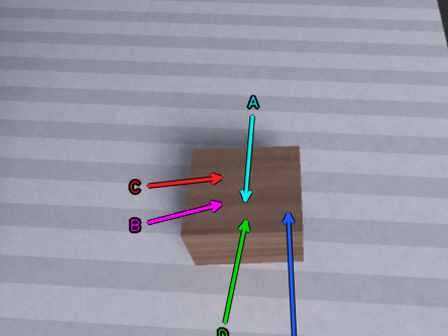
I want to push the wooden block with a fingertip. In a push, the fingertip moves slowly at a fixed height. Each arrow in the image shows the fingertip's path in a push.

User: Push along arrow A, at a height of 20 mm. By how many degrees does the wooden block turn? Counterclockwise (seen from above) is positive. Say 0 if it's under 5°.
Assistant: 0
